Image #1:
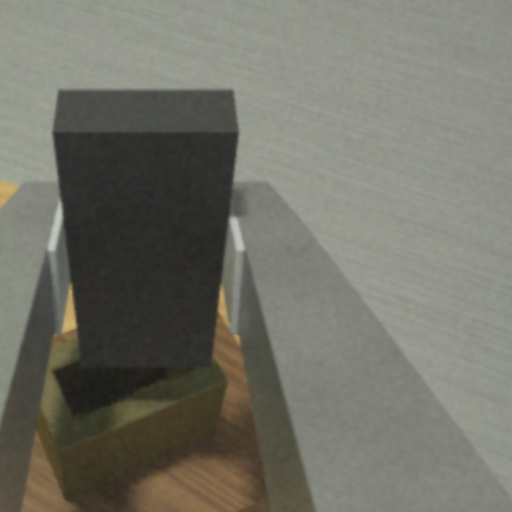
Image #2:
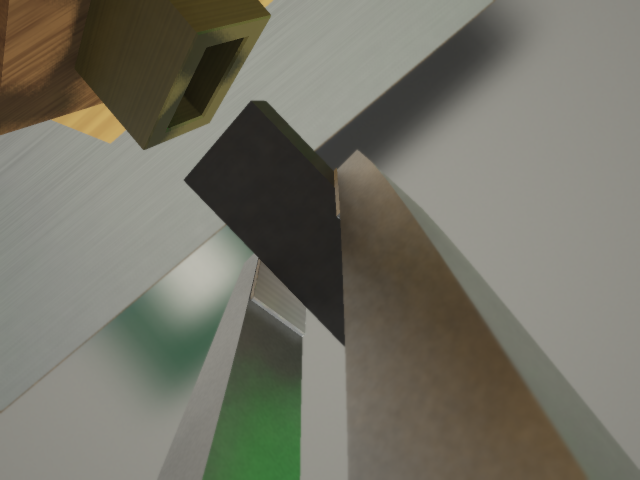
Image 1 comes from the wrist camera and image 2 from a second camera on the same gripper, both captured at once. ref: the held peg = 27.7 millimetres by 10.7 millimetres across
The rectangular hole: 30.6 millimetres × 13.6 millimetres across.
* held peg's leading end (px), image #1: (146, 346)
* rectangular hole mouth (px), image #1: (123, 369)
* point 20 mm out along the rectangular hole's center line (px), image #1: (125, 322)
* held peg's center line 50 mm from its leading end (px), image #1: (145, 177)
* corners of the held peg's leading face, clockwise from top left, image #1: (84, 326), (208, 326), (211, 367), (81, 367)
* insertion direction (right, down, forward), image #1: [-0.04, 0.64, 0.77]
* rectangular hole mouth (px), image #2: (205, 86)
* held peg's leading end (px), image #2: (224, 140)
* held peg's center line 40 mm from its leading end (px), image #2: (332, 251)
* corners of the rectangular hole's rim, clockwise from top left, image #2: (207, 48), (246, 38), (203, 116), (167, 131)
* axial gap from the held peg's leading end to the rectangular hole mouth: 14 mm
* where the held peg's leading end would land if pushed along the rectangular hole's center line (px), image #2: (189, 99)
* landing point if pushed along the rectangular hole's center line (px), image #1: (143, 377)
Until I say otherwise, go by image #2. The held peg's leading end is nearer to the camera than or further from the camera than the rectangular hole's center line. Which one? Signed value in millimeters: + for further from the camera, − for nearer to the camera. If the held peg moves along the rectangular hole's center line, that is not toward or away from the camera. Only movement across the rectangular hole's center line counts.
0
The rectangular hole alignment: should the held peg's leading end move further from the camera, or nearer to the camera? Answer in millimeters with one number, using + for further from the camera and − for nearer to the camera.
0
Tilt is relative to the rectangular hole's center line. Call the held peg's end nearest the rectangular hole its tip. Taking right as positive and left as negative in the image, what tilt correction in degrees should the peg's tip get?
4°
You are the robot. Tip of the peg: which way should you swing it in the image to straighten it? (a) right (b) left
a
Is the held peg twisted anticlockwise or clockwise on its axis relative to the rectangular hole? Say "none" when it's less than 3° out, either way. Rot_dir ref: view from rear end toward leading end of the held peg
clockwise
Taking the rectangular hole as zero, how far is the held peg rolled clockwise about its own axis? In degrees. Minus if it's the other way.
+26
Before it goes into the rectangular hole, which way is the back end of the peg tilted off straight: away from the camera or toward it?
The back end is tilted 2° away from the camera.
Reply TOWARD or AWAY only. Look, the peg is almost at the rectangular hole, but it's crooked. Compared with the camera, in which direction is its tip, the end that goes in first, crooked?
TOWARD
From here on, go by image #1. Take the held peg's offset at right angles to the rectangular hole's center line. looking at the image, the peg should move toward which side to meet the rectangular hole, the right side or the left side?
the left side
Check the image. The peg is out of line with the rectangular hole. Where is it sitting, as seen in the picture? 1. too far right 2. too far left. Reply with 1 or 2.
1
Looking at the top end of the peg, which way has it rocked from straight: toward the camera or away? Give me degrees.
Away from the camera, 3°
